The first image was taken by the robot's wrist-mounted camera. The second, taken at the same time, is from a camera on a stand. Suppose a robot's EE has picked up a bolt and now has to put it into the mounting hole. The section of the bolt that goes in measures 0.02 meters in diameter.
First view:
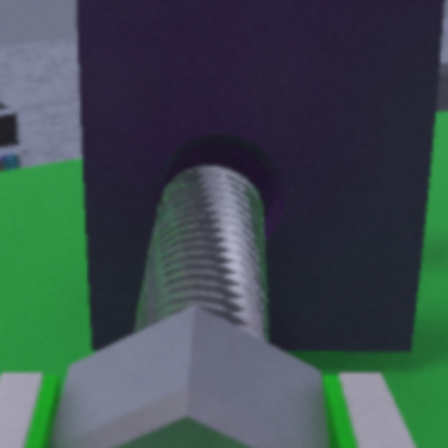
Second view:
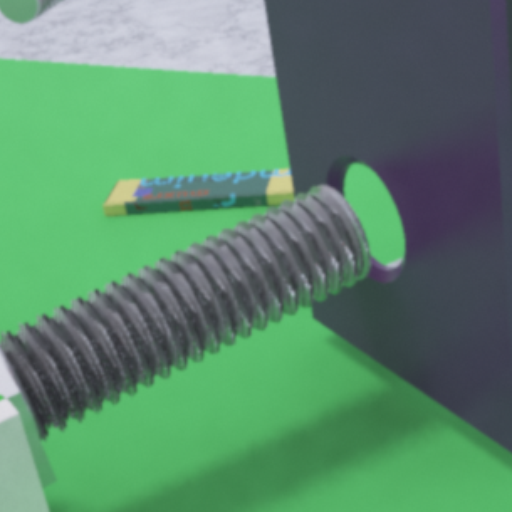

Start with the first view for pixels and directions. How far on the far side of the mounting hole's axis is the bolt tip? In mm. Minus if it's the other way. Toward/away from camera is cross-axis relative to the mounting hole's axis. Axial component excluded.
1.4
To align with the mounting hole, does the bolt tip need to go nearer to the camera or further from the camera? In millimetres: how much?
Nearer, 1.4 mm
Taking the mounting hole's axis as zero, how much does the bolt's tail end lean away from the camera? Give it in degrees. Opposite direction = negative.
5
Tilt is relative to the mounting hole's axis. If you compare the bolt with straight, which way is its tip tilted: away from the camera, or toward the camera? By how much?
Toward the camera, 5 degrees
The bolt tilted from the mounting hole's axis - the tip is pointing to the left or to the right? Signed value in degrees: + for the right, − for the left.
3
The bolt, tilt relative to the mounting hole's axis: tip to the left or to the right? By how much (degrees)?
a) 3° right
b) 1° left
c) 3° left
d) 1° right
a
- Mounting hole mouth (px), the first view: (218, 198)
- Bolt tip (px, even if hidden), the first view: (210, 212)
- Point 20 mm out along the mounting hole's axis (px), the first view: (221, 235)
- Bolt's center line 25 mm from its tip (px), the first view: (205, 274)
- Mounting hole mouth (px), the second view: (364, 220)
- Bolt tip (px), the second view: (343, 231)
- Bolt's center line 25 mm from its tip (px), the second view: (227, 287)
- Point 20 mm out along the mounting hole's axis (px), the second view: (273, 257)
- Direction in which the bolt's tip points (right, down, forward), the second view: [0.81, -0.41, 0.41]
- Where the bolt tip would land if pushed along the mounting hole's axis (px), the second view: (359, 224)
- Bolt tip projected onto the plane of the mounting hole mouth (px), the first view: (209, 205)
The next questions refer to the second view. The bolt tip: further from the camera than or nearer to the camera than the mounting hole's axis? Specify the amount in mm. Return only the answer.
Further, 2.2 mm
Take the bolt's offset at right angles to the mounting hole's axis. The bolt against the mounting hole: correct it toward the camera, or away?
toward the camera
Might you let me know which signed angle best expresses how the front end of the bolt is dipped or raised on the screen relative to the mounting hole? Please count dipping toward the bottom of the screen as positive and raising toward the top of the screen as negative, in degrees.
-3°
